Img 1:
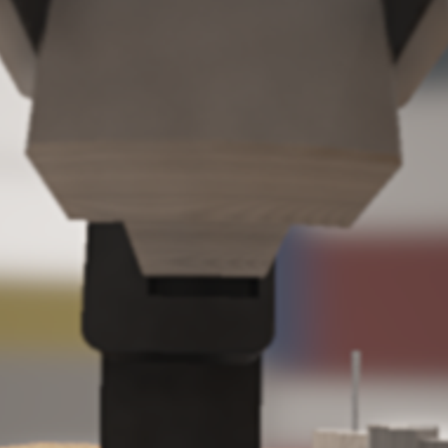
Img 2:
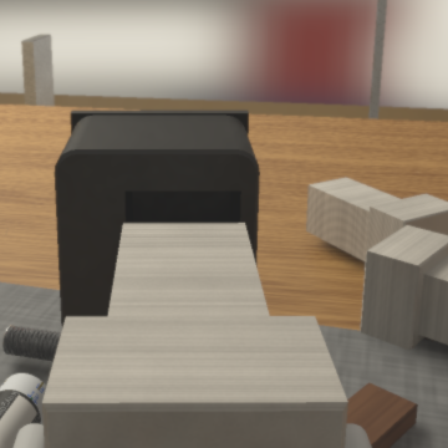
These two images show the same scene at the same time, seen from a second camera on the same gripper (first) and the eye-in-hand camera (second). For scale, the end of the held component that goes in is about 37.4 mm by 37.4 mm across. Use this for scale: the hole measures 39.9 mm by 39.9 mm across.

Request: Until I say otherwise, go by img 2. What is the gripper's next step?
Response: It's lined up and straight, so guide it straight in.
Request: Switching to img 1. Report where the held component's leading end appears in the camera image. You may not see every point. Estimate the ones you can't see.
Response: (205, 219)
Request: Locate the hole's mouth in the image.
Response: (204, 243)
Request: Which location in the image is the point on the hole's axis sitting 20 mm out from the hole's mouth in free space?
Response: (204, 226)
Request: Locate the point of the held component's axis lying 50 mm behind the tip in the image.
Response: (209, 150)
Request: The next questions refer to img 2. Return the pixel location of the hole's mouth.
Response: (182, 244)
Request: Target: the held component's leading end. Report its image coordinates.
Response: (183, 277)
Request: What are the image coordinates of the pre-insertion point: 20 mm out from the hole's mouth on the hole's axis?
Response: (183, 269)
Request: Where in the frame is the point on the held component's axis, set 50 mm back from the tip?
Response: (187, 364)
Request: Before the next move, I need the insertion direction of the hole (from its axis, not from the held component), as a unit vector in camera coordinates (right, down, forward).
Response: [0.00, -0.27, 0.96]
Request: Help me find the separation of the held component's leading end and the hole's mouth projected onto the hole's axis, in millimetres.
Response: 26.5 mm
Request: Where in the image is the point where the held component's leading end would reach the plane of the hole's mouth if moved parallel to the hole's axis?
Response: (182, 244)
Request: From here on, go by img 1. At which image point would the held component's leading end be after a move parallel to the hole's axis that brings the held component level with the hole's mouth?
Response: (204, 242)
